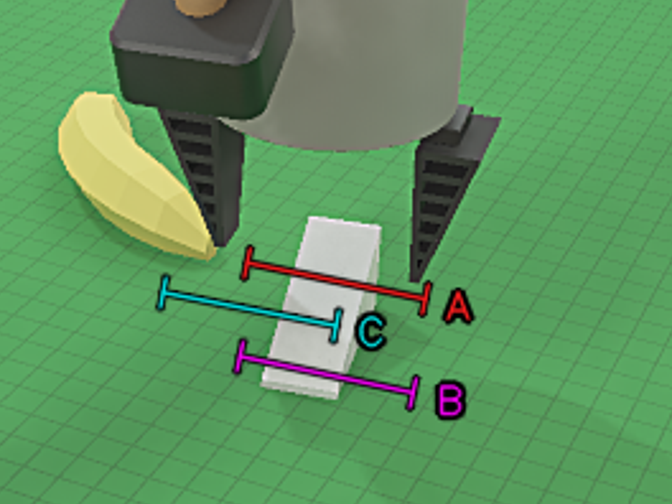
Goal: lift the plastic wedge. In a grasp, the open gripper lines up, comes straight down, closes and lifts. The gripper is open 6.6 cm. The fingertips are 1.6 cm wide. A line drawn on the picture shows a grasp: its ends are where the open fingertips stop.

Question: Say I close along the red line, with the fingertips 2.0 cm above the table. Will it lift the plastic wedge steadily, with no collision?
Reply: Yes
